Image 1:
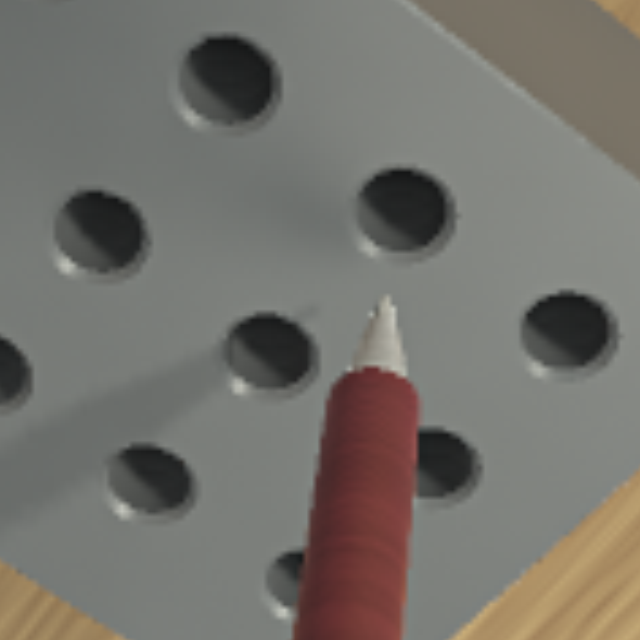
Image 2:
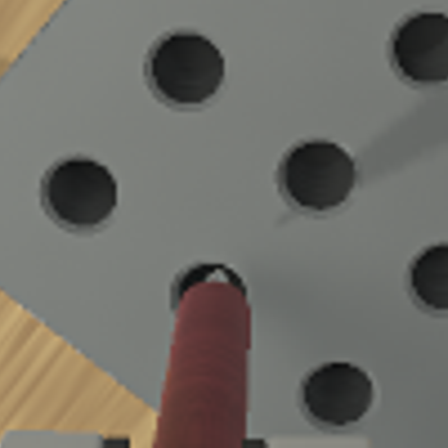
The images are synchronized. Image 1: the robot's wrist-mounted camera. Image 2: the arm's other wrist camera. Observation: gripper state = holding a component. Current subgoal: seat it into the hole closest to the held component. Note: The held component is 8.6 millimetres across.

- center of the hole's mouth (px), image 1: (400, 215)
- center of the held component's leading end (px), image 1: (385, 299)
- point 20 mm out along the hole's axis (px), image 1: (394, 322)
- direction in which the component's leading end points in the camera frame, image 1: [0.03, -0.45, 0.89]
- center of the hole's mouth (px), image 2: (211, 298)
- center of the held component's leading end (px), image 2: (218, 272)
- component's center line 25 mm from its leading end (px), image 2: (211, 336)
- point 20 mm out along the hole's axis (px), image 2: (201, 355)
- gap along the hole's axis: 6.2 mm
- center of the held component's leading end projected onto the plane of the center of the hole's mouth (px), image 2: (221, 256)
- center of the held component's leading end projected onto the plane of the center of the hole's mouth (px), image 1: (387, 267)

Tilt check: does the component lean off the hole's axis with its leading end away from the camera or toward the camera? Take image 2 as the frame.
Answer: away

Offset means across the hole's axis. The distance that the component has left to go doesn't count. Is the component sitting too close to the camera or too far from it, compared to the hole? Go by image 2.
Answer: Too close

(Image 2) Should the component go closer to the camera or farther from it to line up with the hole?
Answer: Farther
